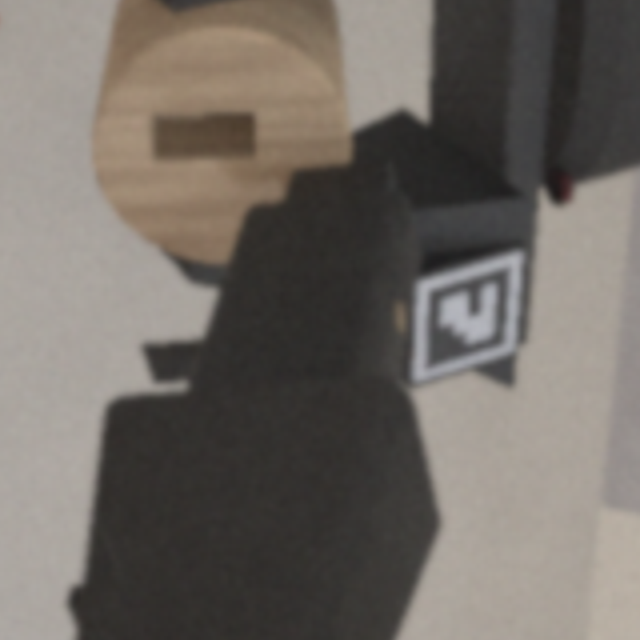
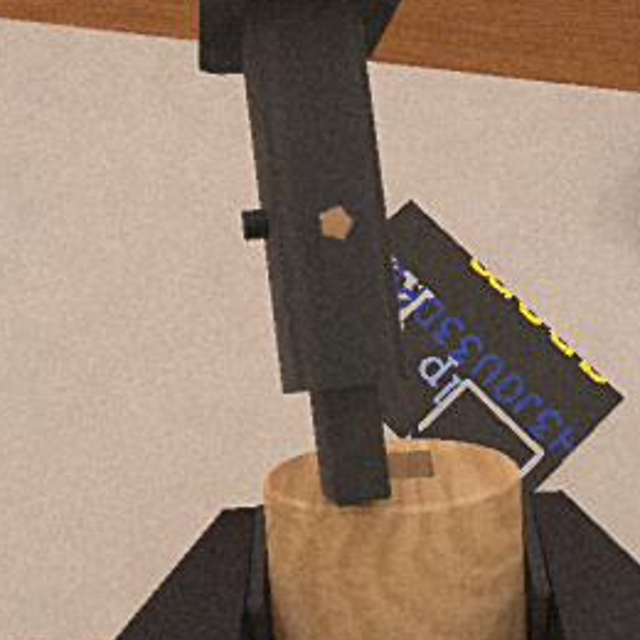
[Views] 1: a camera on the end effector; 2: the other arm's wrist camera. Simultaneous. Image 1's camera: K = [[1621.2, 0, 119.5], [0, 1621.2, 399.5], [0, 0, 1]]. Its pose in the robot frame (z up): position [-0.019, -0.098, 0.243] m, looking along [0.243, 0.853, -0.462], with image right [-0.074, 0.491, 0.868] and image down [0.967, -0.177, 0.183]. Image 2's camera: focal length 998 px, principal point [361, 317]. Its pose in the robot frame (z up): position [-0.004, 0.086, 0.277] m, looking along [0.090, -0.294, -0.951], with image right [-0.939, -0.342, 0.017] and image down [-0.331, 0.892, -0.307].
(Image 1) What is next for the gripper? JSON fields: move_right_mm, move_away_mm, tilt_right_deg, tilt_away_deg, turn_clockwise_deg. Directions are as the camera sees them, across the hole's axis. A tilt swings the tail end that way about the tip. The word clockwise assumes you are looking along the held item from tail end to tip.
{"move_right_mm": -15.7, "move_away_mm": -5.5, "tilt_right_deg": 10, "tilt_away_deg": -4, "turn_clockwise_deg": 11}
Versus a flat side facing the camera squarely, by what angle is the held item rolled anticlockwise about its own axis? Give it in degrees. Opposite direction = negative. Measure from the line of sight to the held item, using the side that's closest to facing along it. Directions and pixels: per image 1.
23
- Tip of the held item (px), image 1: [345, 183]
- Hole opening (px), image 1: [203, 137]
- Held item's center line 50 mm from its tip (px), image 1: [268, 485]
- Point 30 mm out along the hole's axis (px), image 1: [193, 278]
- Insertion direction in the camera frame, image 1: [0.07, -0.58, 0.81]
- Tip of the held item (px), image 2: [355, 497]
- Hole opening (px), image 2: [407, 464]
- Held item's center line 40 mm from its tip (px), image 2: [306, 104]
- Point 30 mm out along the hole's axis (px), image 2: [393, 202]
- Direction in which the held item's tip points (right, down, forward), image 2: [0.13, 0.99, -0.06]
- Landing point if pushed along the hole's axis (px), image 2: [356, 508]
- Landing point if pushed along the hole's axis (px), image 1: [345, 178]
